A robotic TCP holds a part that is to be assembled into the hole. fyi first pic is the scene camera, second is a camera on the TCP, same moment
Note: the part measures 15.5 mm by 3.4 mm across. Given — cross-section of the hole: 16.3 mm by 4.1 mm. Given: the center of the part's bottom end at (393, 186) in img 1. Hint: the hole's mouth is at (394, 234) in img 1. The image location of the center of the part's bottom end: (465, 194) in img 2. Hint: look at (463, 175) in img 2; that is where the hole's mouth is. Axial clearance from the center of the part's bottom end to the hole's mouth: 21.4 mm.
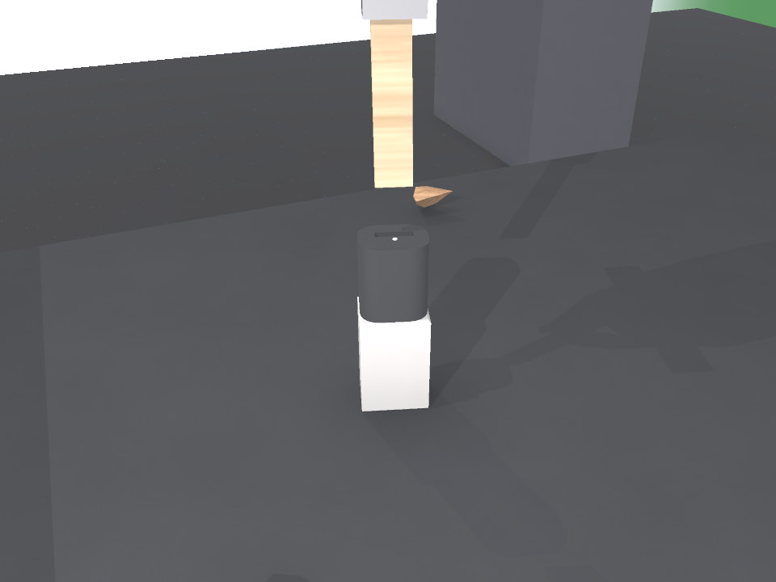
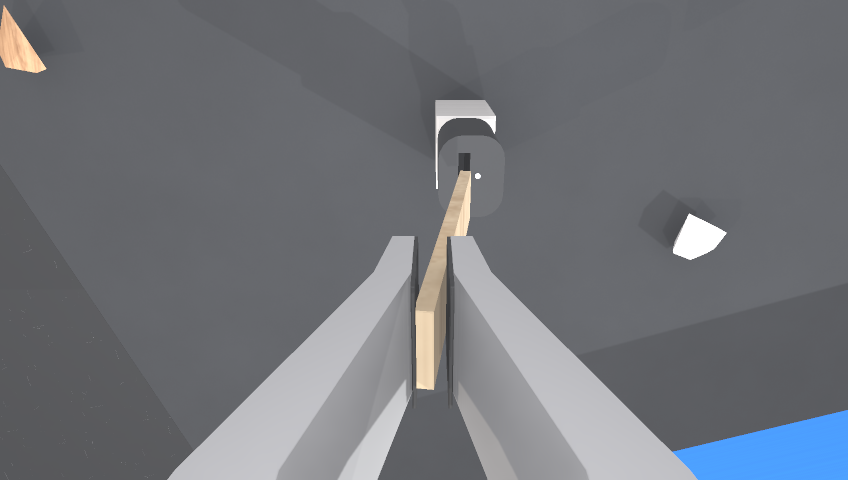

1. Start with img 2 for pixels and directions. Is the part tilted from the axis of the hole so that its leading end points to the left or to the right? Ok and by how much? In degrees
8 degrees right
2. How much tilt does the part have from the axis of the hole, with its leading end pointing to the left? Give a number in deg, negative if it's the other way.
-8
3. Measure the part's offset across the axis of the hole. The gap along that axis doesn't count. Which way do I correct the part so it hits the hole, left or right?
right
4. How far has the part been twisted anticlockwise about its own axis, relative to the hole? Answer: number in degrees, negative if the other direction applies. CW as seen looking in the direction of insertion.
0
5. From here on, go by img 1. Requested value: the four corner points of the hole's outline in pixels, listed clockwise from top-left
(374, 232), (412, 231), (413, 235), (375, 237)
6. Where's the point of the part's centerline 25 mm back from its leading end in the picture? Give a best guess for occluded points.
(392, 124)
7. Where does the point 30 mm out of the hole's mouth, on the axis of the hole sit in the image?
(393, 167)
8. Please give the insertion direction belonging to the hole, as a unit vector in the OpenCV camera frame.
[0.00, 0.86, 0.52]
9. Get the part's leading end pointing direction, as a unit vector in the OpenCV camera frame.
[0.01, 0.92, 0.40]
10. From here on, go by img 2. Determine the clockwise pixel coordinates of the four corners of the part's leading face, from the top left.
(460, 170), (471, 170), (469, 217), (459, 217)
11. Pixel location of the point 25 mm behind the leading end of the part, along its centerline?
(457, 223)
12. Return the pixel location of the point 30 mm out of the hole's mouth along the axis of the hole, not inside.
(469, 203)
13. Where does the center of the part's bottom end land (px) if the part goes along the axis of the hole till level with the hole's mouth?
(461, 176)
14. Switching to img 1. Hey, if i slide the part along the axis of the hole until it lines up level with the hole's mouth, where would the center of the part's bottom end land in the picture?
(393, 233)
